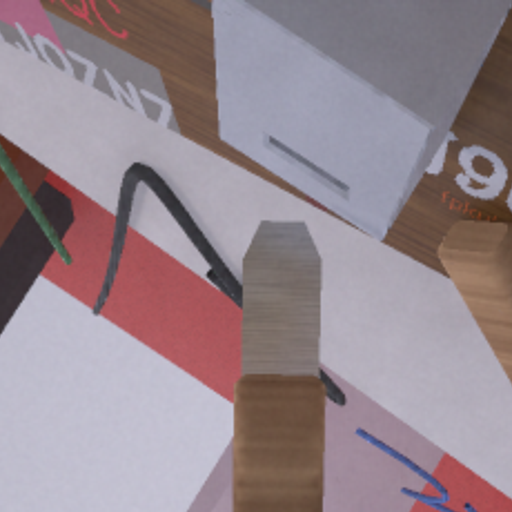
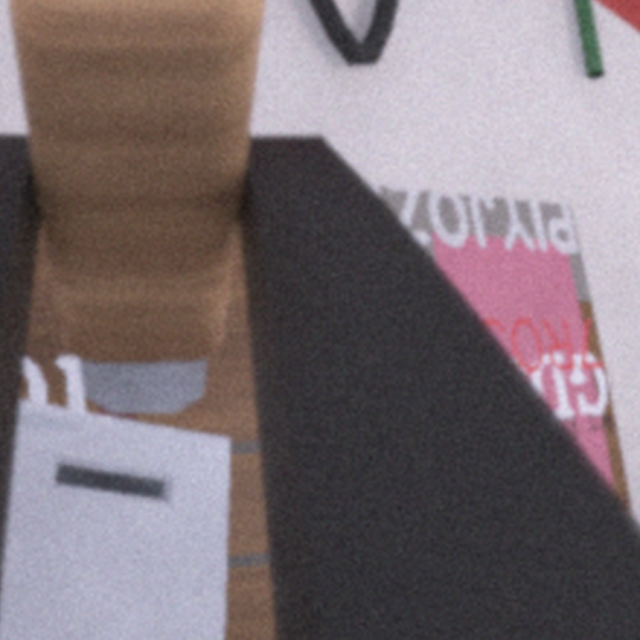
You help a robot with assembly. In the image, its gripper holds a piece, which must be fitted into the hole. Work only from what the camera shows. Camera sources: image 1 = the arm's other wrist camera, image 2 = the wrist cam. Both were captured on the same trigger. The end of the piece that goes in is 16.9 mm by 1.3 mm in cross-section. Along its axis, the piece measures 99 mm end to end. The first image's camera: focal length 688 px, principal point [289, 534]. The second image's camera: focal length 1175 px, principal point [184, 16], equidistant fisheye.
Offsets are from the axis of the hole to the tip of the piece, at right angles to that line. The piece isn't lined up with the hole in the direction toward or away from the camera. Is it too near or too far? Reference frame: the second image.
Too far

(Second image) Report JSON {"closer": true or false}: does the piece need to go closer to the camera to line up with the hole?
{"closer": true}

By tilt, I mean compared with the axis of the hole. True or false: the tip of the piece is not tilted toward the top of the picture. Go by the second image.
True

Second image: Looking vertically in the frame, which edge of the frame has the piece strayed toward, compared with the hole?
The top edge

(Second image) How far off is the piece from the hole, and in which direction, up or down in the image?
9.0 mm up

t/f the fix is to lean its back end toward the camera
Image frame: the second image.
false
